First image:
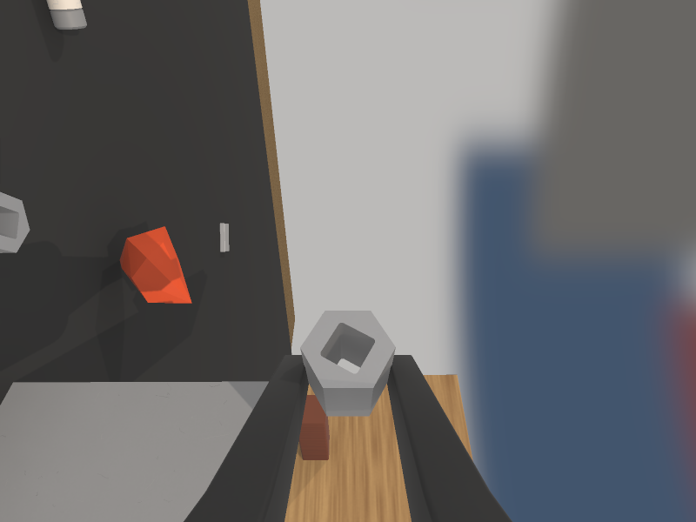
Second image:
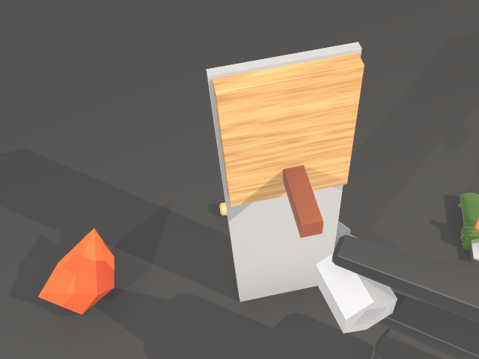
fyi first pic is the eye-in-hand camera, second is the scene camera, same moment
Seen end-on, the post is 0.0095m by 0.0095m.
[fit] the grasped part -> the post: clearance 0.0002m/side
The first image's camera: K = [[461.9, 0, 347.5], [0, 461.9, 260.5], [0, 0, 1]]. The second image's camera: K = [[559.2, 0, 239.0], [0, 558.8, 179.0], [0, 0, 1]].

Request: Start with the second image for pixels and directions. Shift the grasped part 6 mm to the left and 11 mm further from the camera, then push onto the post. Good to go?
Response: No. Tilt the grasped part's rear end 10 deg to the left, pivoting on its leading end. Twist it 30 deg anticlockwise, as seen from its rear end. Then make that move, and slide it straight on.
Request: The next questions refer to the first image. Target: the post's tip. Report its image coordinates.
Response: (310, 408)
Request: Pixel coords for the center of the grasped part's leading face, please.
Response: (347, 380)
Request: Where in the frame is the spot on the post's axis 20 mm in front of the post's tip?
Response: (306, 376)
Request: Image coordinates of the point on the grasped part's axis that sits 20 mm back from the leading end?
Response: (347, 352)
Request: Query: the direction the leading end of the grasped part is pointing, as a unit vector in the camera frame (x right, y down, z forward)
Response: [0.00, 0.56, 0.83]
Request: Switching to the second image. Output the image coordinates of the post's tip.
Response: (311, 229)
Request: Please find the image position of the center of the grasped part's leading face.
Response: (338, 262)
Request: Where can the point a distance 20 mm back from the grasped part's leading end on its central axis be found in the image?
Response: (365, 308)
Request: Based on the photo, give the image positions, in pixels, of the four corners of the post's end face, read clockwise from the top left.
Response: (300, 225), (323, 220), (322, 233), (300, 238)
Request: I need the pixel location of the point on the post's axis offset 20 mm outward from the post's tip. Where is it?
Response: (325, 272)
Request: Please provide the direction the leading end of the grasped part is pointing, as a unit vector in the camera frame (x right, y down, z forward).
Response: [-0.36, -0.72, 0.60]
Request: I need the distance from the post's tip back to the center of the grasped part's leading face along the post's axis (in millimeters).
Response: 23 mm
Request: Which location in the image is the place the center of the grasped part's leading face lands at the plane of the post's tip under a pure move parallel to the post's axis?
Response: (320, 211)
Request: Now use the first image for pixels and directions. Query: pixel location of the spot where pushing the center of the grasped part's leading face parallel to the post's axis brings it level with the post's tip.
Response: (348, 418)
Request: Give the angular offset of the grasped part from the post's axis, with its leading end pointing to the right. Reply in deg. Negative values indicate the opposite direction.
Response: 1
